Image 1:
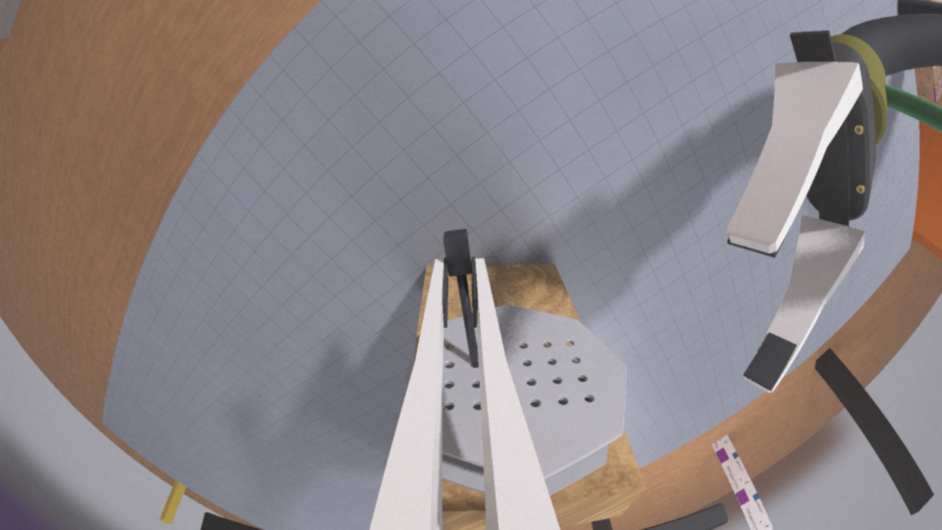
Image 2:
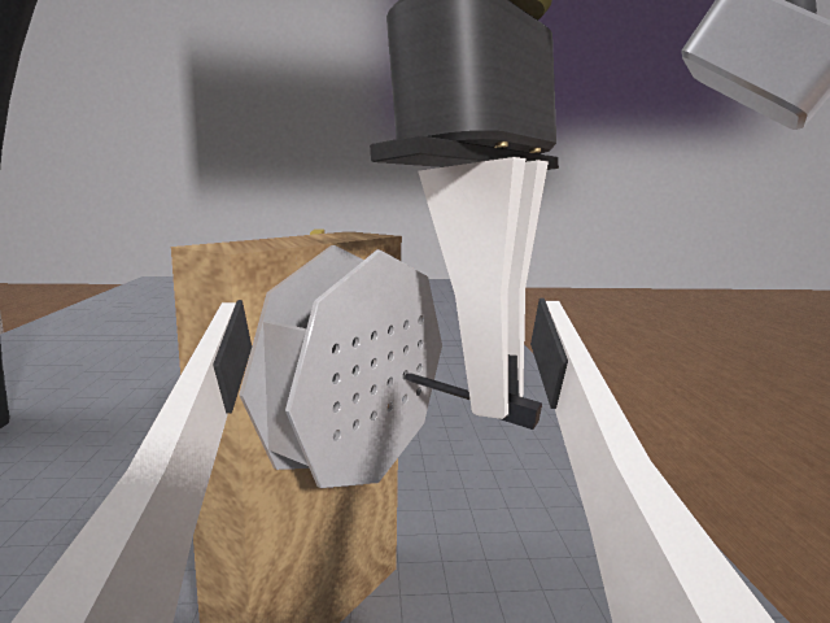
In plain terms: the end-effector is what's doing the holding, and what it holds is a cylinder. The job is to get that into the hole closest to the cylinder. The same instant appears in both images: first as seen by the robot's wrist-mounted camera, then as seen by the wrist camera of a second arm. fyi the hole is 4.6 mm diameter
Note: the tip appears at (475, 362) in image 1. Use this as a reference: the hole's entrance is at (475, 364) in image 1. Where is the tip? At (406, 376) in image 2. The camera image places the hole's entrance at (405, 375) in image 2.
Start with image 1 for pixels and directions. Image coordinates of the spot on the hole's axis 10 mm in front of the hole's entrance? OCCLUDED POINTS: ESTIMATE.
(475, 349)
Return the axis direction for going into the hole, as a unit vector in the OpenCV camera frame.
[-0.01, 0.87, 0.50]
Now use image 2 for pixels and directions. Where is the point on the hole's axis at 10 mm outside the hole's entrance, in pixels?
(423, 379)
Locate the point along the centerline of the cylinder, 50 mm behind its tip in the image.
(505, 406)
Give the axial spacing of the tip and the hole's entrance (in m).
0.000 m
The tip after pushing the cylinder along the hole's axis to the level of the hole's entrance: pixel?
(405, 375)
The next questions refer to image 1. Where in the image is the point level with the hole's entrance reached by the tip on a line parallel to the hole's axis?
(475, 363)
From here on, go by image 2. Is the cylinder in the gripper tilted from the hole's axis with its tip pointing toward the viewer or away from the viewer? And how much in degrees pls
toward, 9 deg
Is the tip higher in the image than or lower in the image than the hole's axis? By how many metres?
0.000 m
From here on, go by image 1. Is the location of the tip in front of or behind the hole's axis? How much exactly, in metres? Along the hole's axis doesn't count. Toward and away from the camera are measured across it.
behind, 0.001 m
